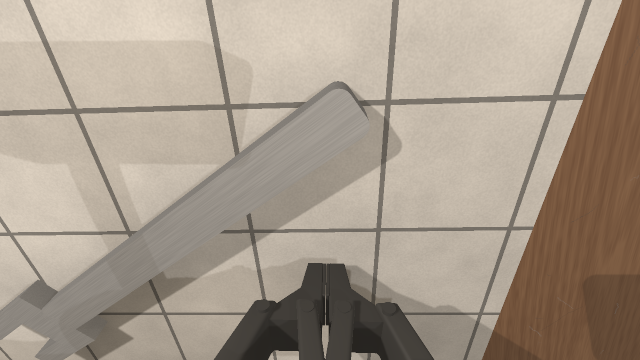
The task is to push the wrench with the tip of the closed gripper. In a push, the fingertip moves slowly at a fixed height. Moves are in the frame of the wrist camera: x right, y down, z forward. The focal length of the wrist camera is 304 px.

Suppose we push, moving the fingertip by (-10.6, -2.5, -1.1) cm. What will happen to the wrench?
It slides, and turns counterclockwise by about 35° (seen from above).

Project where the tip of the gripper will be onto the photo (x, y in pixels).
(51, 222)

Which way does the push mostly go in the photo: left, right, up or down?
left

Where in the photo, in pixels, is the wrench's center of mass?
(134, 261)

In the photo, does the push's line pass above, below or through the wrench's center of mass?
Above it
